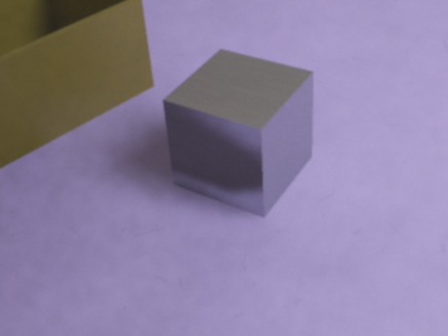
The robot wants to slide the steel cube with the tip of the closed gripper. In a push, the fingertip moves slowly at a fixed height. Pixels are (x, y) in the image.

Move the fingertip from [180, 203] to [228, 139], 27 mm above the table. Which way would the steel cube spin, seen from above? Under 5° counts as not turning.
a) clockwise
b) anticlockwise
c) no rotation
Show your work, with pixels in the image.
In the image, it goes mostly up.
The center of mass is at [241, 129]. Projected to the push's height, it's at [241, 121].
The push's line passes through the center of mass.
Pushing up, through the center of mass, slides it with almost no turn.
Answer: c
